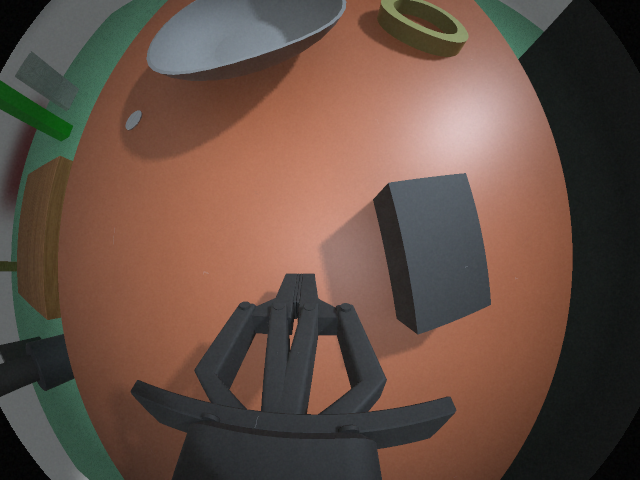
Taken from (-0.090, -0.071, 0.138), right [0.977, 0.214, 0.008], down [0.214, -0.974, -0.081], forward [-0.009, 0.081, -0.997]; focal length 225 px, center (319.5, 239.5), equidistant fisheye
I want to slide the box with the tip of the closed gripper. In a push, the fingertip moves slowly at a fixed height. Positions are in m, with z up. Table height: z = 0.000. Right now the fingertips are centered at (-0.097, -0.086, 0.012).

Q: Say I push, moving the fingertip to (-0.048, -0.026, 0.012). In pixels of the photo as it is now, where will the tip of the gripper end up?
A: (402, 198)

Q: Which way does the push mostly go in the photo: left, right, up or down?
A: right

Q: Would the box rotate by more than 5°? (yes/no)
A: yes

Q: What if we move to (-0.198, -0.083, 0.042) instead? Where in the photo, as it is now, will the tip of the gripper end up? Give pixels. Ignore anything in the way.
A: (129, 232)

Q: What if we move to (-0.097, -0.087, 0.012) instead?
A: (300, 283)

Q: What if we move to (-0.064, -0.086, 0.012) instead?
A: (357, 293)

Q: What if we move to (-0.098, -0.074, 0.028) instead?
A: (301, 260)

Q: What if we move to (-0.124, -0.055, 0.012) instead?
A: (267, 218)
